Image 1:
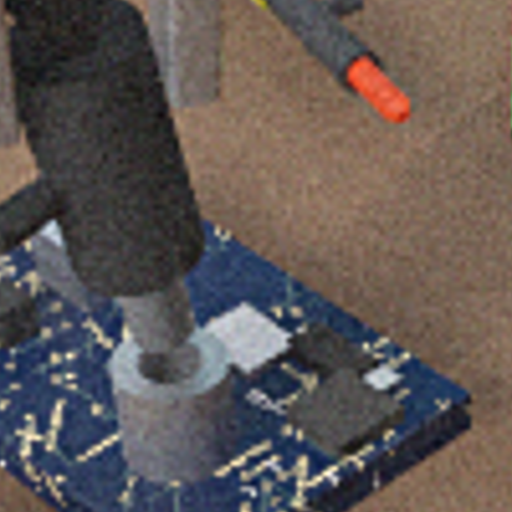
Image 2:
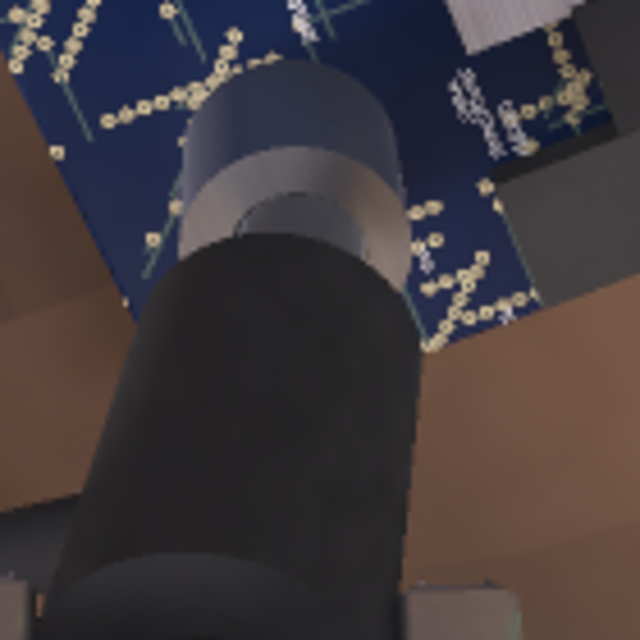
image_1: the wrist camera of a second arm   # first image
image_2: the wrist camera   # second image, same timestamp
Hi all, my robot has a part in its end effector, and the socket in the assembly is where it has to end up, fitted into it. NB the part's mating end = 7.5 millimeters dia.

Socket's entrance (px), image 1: (169, 361)
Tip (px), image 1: (164, 330)
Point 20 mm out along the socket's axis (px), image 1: (149, 215)
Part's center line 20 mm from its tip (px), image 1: (120, 191)
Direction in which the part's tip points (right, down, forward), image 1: [0.12, 0.61, 0.78]
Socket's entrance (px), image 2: (295, 251)
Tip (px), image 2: (301, 248)
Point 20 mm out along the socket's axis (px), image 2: (309, 436)
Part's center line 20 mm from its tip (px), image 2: (260, 443)
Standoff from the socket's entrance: 3 mm
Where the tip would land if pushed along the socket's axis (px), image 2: (299, 224)
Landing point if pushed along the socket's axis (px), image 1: (167, 351)

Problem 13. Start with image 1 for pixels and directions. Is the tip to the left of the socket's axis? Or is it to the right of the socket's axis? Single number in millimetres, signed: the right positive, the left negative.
0

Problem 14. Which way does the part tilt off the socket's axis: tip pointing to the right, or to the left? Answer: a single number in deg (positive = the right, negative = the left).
+7.4

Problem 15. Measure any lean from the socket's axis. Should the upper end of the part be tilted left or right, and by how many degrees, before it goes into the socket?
Right, 7.4 degrees

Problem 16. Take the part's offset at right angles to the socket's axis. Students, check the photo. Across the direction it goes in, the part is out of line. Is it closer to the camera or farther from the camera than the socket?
Farther

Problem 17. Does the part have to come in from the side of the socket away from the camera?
Yes

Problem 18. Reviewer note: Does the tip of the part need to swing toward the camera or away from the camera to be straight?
The tip needs to swing 2.7° toward the camera.

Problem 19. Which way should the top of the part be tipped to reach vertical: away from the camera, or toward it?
away
